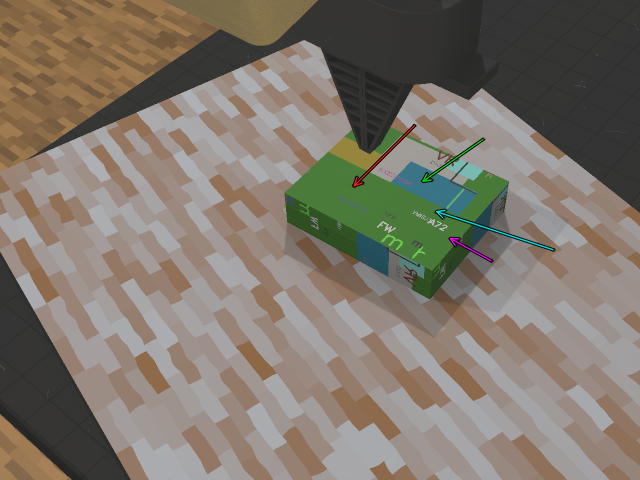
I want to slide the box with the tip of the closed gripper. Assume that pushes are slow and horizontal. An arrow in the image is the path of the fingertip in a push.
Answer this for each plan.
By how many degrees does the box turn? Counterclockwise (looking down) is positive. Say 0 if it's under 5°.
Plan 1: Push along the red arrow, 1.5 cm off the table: 28
